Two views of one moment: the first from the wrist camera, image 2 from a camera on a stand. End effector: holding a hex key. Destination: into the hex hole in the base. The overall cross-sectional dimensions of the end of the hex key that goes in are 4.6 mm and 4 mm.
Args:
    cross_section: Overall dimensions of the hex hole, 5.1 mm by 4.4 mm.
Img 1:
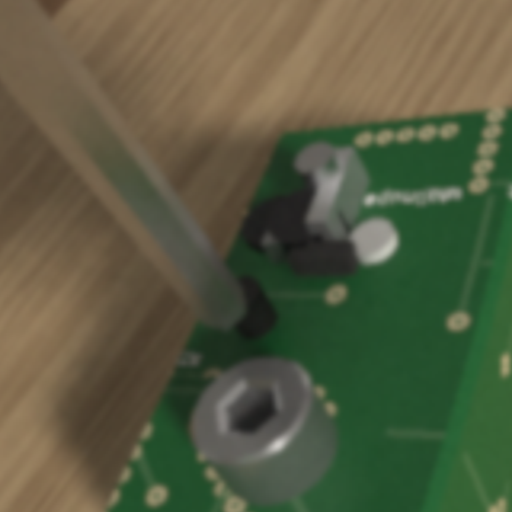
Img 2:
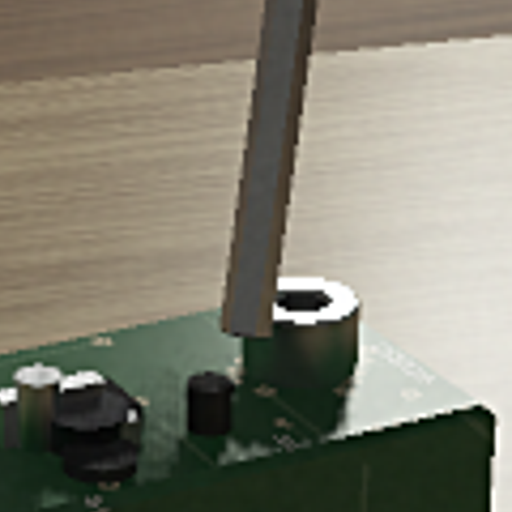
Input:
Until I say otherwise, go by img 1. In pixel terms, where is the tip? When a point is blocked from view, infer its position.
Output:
(223, 308)
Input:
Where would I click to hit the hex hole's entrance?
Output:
(248, 406)
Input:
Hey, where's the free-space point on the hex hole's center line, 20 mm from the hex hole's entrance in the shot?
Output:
(130, 237)
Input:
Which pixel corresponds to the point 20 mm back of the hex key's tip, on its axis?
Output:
(142, 200)
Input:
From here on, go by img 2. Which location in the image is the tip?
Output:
(244, 336)
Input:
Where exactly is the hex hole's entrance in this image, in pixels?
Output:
(301, 299)
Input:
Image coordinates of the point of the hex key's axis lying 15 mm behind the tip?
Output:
(268, 166)
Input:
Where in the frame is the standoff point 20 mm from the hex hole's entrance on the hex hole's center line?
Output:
(309, 91)
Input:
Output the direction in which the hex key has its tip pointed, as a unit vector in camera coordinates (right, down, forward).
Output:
[-0.13, 0.98, 0.12]
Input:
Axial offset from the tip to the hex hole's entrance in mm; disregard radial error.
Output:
0.8 mm
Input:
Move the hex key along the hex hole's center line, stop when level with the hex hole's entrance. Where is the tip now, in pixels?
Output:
(243, 343)
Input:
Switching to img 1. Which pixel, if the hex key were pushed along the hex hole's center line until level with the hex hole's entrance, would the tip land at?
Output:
(227, 313)
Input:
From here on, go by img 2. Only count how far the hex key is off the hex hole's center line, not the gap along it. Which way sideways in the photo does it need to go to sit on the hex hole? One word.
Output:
right
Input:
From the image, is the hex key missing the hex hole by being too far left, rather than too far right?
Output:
Yes
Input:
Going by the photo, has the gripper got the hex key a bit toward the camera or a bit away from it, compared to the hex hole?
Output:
A bit toward the camera, 10.1 mm.
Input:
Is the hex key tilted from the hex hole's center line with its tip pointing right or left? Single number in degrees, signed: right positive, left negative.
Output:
-6
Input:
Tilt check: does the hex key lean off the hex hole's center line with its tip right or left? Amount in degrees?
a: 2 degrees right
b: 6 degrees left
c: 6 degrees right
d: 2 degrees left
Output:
b
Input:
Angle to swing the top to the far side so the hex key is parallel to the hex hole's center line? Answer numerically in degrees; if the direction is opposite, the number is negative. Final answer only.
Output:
-20
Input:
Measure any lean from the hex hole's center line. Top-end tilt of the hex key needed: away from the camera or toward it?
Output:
The top end needs tilting 20° toward the camera.
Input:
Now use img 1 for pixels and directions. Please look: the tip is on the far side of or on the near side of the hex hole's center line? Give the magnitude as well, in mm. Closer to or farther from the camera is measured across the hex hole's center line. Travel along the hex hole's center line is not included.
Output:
10.9 mm to the far side
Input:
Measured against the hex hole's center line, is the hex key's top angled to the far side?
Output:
No
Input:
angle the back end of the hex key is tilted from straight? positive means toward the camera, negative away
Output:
+21°
